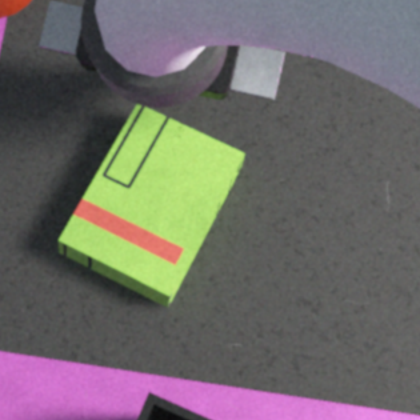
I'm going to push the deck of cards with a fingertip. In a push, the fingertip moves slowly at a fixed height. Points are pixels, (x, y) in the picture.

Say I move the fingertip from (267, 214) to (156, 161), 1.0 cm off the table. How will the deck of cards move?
It slides, and turns counterclockwise by about 40° (seen from above).
